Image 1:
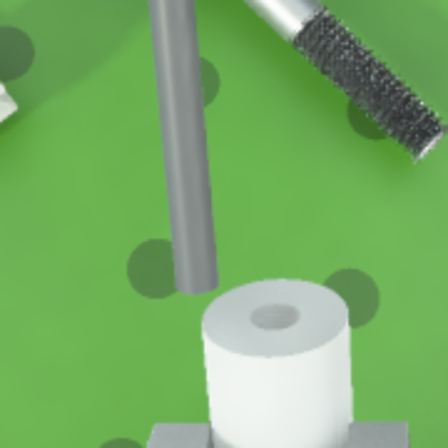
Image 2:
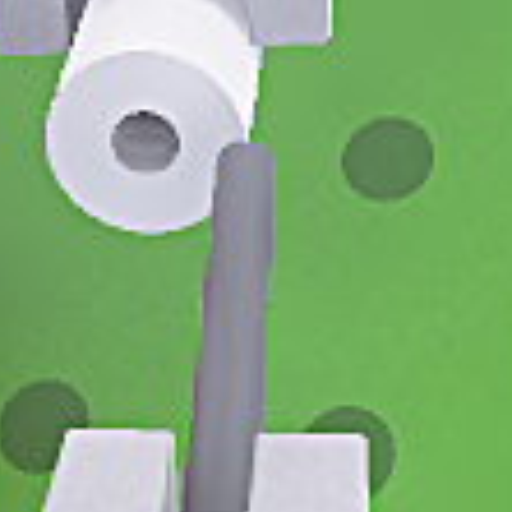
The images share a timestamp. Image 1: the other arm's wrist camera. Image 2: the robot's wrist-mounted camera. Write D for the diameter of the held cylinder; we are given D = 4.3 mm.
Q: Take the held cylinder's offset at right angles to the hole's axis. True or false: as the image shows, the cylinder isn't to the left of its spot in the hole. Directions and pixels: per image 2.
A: True
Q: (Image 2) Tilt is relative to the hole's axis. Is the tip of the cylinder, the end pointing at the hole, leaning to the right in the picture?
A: No
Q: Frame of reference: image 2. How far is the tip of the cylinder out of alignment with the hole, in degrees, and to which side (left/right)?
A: 3 degrees, left
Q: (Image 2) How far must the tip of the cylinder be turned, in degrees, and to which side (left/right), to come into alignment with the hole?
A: 3 degrees, right
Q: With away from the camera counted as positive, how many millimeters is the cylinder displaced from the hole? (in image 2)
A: -2 mm
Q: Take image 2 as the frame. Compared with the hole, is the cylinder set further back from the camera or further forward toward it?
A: Further forward
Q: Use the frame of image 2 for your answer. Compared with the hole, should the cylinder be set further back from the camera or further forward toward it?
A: Further back
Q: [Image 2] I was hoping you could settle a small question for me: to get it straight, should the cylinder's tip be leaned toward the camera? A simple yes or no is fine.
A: No
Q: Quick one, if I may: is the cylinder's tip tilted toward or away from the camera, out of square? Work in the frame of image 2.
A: Toward
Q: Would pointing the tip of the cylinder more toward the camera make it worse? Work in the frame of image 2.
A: Yes
